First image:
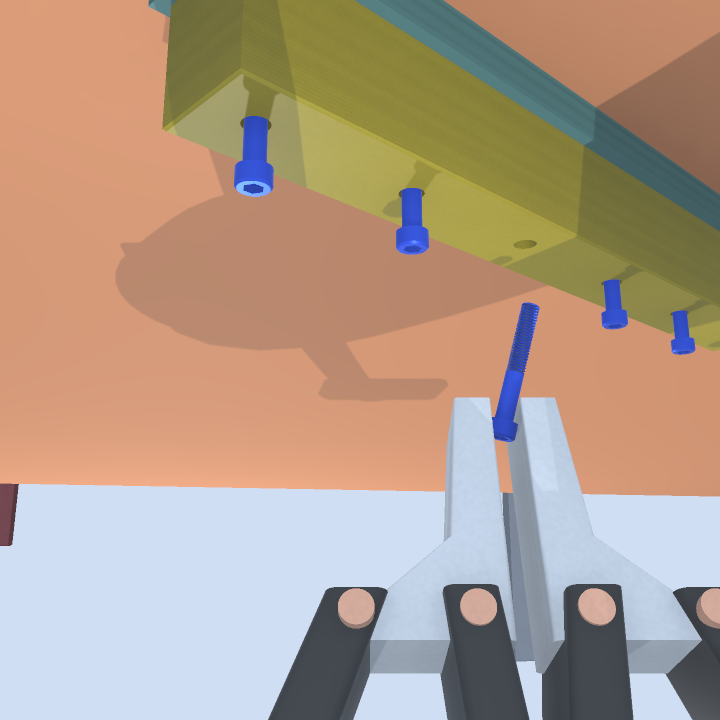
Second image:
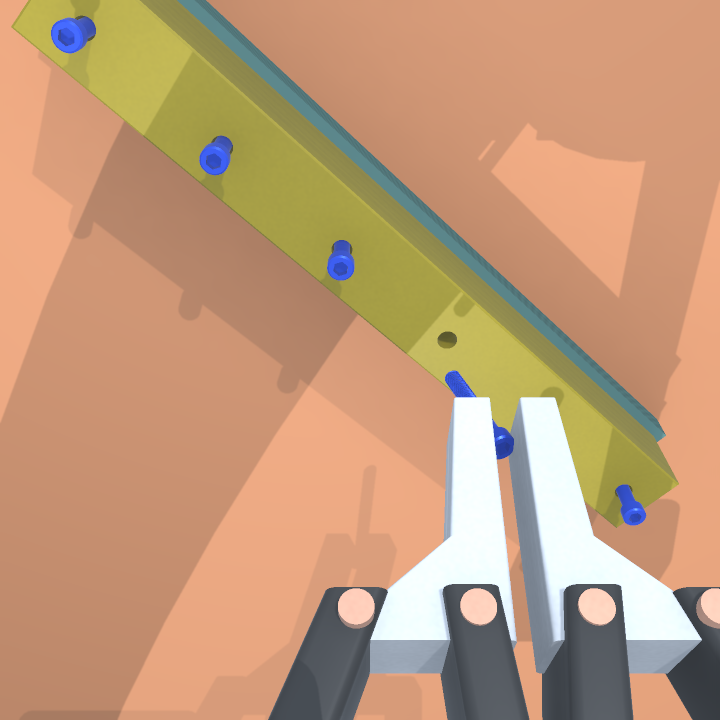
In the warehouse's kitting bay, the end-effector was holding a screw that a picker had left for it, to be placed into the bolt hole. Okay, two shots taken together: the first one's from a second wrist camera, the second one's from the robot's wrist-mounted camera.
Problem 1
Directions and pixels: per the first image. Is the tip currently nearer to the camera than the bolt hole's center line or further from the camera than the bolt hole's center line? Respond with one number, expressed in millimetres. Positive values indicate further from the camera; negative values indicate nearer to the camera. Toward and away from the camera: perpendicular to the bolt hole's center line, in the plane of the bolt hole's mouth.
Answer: -1.4
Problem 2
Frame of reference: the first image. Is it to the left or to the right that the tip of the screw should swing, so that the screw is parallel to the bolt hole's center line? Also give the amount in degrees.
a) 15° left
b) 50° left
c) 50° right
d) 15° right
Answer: a
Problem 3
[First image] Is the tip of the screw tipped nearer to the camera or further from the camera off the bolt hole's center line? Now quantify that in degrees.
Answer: Further, 4°
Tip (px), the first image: (530, 305)
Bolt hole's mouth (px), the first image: (525, 244)
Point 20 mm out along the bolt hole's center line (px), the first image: (531, 361)
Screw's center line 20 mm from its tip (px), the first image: (502, 424)
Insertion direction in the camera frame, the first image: [0.00, -0.97, 0.25]
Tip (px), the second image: (452, 377)
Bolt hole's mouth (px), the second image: (447, 340)
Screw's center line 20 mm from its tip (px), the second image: (497, 440)
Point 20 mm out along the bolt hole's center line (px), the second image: (457, 396)
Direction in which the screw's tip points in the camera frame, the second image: [-0.27, -0.49, 0.83]
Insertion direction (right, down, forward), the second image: [0.00, -0.50, 0.86]
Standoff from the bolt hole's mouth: 11.2 mm
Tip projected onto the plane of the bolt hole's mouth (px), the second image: (446, 346)
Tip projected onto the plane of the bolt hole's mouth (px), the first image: (527, 240)
